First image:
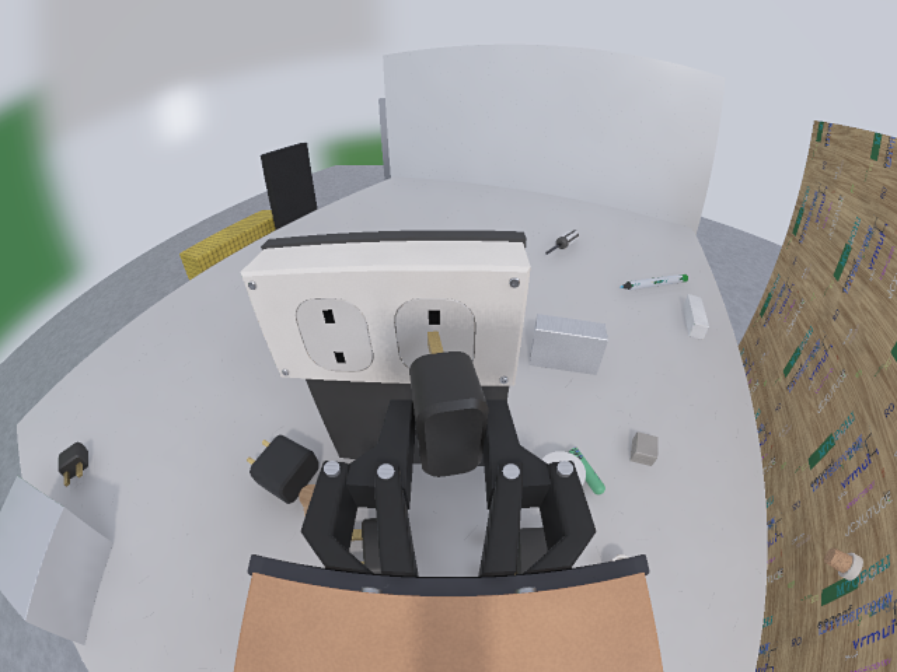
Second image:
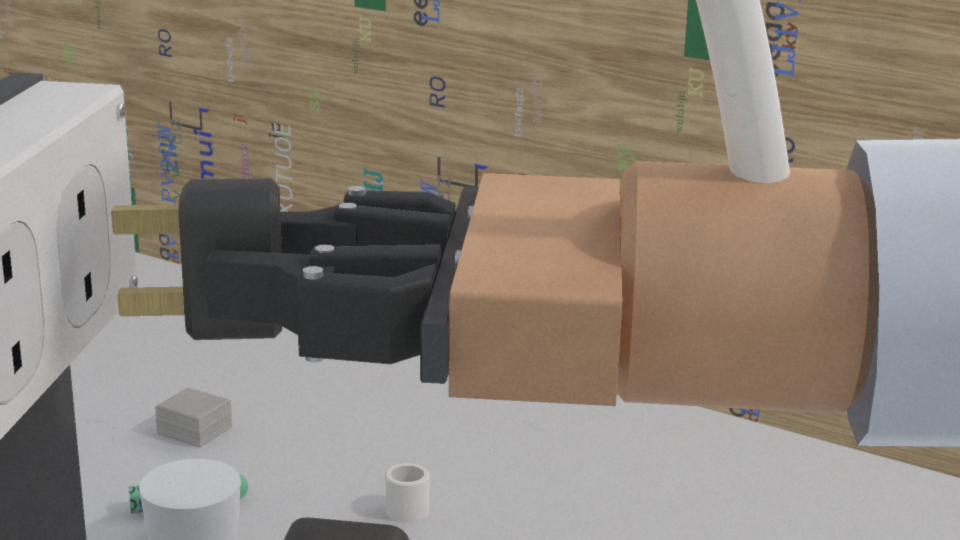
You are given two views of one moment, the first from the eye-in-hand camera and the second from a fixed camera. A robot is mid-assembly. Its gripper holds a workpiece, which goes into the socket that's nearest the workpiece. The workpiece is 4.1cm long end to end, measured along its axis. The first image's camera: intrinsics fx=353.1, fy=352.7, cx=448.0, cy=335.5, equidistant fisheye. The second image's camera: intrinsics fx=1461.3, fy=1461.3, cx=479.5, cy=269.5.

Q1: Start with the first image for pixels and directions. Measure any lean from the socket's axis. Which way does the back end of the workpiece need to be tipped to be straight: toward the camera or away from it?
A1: The back end needs to be tipped away from the camera.

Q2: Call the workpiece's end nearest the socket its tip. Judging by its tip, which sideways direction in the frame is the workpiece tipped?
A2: Left

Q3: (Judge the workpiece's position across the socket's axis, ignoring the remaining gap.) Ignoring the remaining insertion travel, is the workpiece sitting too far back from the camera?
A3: Yes.

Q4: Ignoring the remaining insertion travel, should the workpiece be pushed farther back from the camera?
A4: No.

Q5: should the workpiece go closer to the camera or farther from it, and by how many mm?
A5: closer to the camera, 3.5 mm
